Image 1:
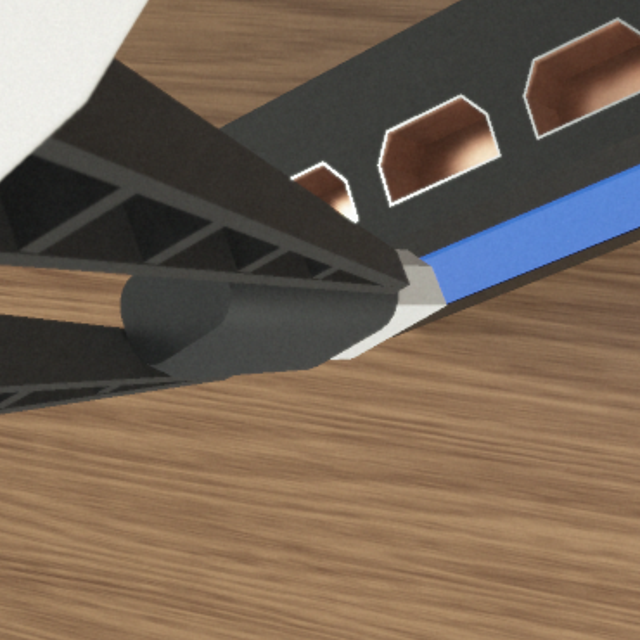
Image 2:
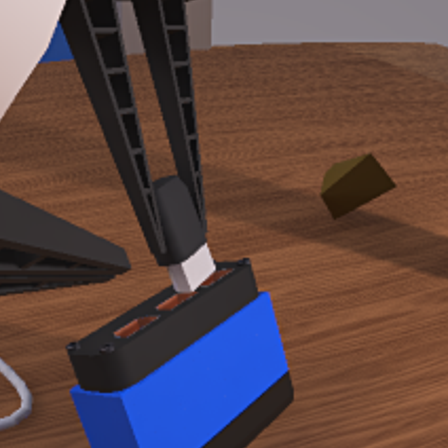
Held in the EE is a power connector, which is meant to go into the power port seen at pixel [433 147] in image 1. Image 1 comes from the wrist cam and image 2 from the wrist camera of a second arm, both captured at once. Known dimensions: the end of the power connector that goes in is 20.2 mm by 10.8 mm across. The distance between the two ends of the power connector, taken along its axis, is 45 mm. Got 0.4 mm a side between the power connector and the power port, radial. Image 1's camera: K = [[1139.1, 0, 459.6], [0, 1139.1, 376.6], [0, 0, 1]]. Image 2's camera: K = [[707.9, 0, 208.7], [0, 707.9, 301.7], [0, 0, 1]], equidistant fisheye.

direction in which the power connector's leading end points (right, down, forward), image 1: [0.54, -0.06, 0.84]
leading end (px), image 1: (387, 301)
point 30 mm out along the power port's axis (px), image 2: (157, 239)
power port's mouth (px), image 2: (175, 300)
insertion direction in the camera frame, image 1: [0.44, -0.02, 0.90]
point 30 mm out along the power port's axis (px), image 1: (336, 113)
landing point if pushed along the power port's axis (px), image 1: (424, 304)
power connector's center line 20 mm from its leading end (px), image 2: (177, 239)
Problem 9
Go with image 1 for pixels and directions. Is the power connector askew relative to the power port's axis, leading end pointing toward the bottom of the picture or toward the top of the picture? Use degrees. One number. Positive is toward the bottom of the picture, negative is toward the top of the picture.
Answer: -3.5
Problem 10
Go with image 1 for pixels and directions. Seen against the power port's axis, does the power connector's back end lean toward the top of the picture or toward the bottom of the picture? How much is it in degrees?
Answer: 3.5 deg down
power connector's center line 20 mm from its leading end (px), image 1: (304, 301)
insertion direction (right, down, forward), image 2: [0.26, 0.92, 0.29]
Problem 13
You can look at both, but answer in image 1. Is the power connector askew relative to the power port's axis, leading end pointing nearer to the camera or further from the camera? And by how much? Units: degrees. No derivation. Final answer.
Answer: 6.0 deg nearer
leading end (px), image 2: (194, 281)
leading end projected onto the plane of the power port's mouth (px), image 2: (202, 309)
